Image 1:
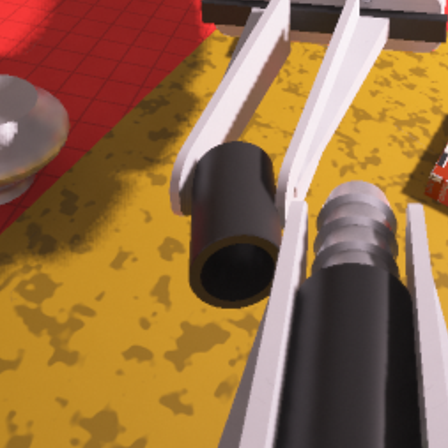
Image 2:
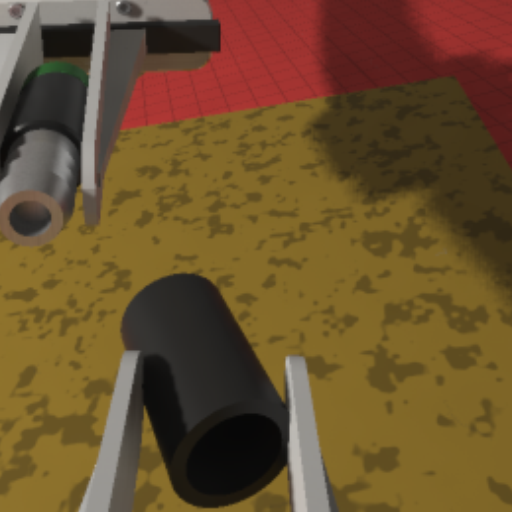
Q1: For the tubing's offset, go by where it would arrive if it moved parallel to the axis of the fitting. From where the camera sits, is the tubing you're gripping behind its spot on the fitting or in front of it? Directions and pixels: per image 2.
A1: Behind
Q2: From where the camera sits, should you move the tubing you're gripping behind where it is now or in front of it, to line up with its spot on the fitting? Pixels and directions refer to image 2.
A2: In front
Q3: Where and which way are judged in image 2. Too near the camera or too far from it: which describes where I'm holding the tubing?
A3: Too far from it.
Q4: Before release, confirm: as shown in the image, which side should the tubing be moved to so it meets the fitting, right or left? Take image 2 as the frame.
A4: Left
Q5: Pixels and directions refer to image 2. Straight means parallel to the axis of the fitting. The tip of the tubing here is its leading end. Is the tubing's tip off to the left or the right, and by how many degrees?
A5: The left, 13°
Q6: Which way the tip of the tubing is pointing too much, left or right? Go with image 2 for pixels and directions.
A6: It points too much to the left.
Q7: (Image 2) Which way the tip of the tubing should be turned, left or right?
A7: It should be turned to the right.
